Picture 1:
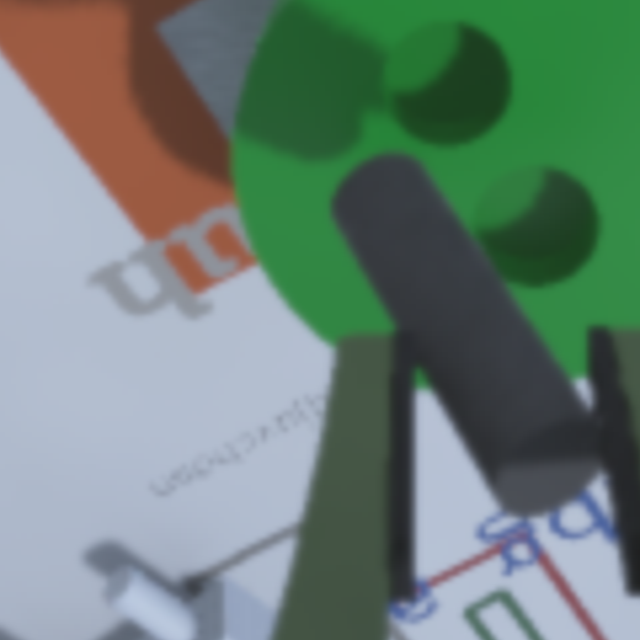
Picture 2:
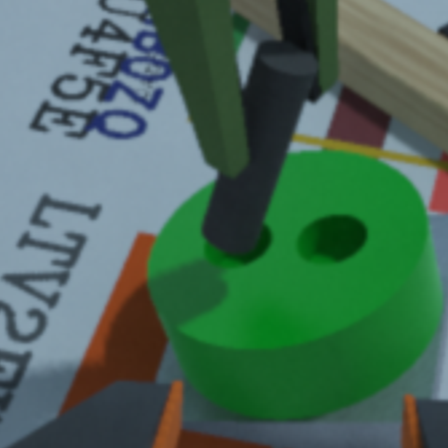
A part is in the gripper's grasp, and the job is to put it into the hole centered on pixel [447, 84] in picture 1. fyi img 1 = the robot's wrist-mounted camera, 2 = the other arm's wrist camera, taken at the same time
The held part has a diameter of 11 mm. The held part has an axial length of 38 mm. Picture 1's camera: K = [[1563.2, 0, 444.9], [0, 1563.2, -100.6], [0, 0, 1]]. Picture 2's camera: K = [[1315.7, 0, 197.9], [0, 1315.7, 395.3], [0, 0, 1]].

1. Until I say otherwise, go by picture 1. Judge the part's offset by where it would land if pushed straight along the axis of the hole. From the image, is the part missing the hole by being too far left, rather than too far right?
Yes
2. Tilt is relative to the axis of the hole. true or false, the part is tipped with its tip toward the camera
true
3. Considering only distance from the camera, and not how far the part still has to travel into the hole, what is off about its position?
It is too far from the camera
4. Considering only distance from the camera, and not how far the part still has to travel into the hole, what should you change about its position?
Move it closer to the camera
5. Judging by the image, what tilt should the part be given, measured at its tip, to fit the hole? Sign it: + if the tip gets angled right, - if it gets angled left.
23°
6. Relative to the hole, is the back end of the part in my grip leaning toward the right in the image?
Yes
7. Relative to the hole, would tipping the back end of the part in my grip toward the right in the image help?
No
